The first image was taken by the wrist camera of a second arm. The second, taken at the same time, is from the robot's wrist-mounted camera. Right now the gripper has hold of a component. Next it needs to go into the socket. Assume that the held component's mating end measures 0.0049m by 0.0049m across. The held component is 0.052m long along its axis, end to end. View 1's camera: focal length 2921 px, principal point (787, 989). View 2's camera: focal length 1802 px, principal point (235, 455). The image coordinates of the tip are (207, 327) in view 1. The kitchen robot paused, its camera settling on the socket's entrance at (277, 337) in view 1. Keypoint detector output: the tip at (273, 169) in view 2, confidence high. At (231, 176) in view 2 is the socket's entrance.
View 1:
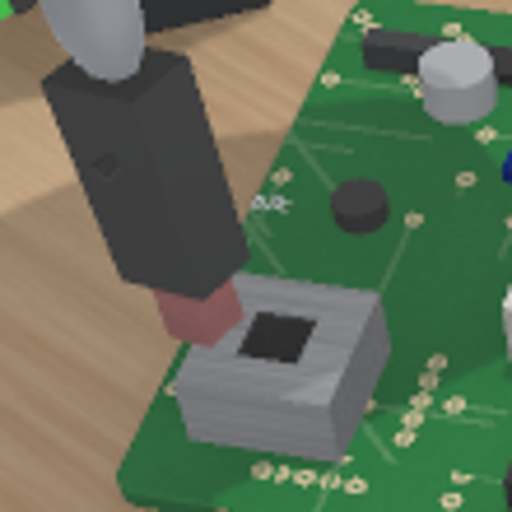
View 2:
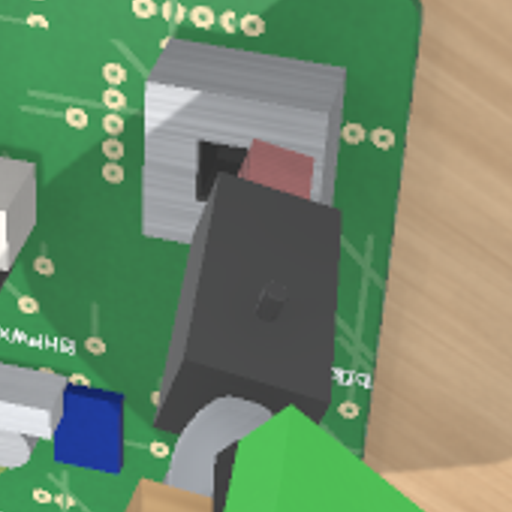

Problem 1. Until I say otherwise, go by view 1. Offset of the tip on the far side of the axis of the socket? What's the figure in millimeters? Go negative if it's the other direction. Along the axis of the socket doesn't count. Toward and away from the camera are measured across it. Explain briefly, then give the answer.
View 1: tip at (207, 327), socket at (277, 337)
View 2: tip at (273, 169), socket at (231, 176)
Let g be the gap along the axis, d the offset away from view 1's camera, and s the offset to the right in view 1
s ≈ -5.8 mm
In view 1 it looks 2.1 mm out along the axis: 0.74 g + 0.67 d + 0.01 s = 2.1
In view 2 it looks 2.7 mm across the axis (right is positive): 0.74 d - 0.68 s = 2.7
Solving: g = 4.4 mm, d = -1.7 mm
=> -1.7
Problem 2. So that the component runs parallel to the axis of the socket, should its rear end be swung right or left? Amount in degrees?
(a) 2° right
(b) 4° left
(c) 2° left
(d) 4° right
d
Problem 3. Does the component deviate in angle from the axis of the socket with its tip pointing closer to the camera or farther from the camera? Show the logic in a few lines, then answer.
If it were straight, the component would be seen about 48° from end-on
It's seen about 58° from end-on
Its rear end leans 58 - 48 = 10° farther from the camera, so its tip points closer to the camera
=> closer
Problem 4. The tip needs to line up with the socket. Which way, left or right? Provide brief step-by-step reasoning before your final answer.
Tip at (207, 327), socket at (277, 337)
Gap along the axis ≈ 4.3 mm
Pushed straight in, it lands at (217, 363)
Its miss has a component of 64.8 px left
Scale that way ≈ 11.2 px/mm
Offset = 64.8 / 11.2 = 5.8 mm
=> right
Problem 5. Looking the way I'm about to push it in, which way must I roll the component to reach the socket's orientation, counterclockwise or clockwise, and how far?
Counterclockwise, 16°.
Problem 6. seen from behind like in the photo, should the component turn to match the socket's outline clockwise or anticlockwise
anticlockwise
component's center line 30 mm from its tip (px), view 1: (96, 21)
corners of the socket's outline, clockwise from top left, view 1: (259, 312), (314, 321), (295, 362), (239, 353)
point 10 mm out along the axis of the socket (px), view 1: (256, 252)
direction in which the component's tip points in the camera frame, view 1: [0.15, 0.66, 0.73]
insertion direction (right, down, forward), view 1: [0.04, 0.55, 0.83]
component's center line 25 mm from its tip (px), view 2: (241, 408)
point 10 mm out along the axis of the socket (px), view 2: (199, 247)
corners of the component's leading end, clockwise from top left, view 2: (253, 136), (314, 156), (293, 202), (233, 183)
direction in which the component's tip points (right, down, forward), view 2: [0.10, -0.75, 0.66]
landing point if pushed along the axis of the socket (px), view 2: (286, 140)
